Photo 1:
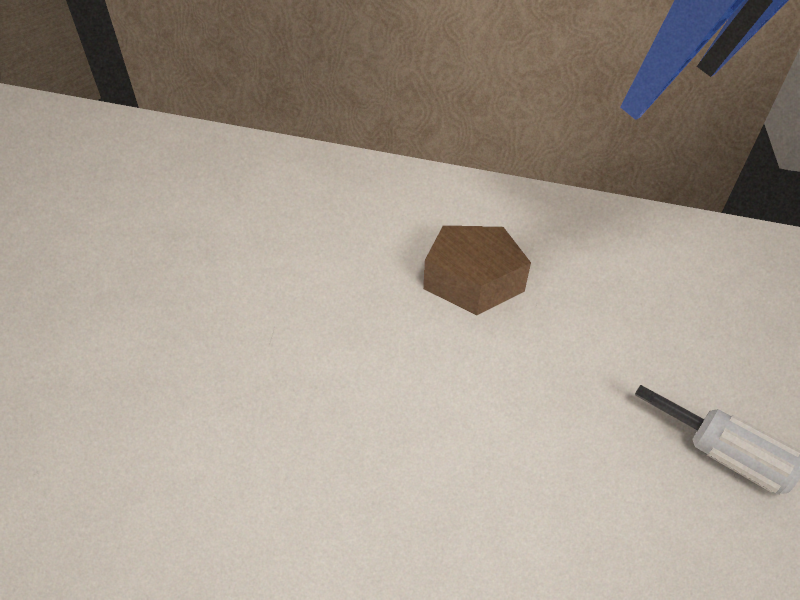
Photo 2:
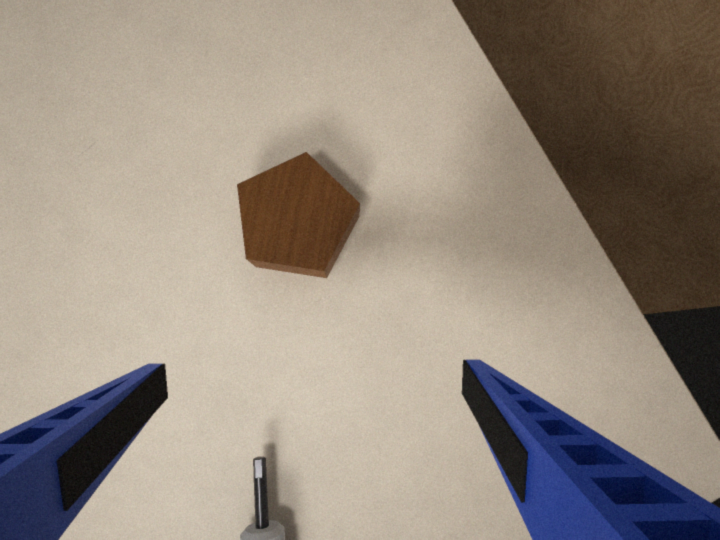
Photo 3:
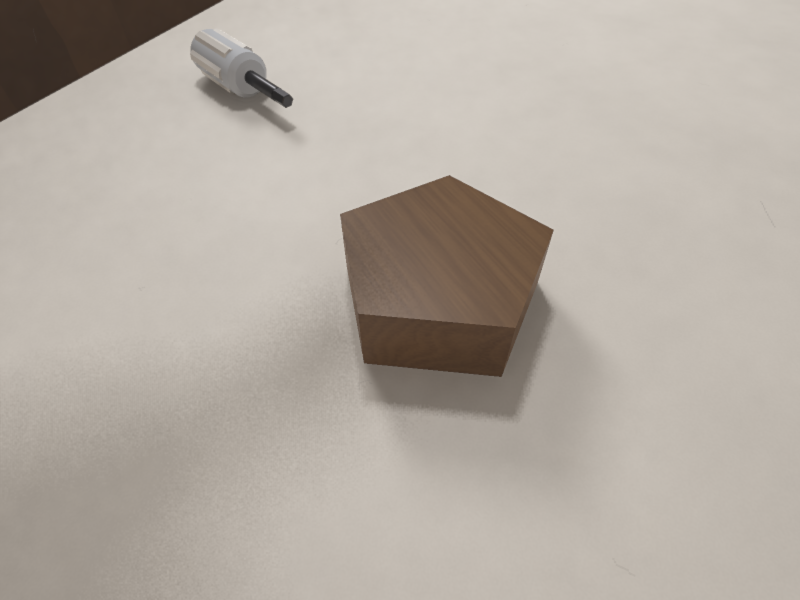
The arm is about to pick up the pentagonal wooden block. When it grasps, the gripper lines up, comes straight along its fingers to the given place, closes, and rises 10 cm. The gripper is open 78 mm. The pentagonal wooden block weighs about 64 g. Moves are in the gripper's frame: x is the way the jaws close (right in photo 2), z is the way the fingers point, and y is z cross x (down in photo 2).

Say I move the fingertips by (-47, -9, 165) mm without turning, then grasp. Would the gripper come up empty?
Yes

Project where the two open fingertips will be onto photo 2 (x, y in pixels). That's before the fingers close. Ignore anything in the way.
(200, 257) and (324, 255)

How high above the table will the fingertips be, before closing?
12 mm

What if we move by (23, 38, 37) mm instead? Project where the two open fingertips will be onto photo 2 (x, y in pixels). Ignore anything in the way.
(282, 434) and (496, 430)

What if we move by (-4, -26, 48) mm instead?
(206, 256) and (421, 255)

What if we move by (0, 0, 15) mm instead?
(187, 359) and (450, 356)

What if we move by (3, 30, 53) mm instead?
(236, 394) and (433, 391)
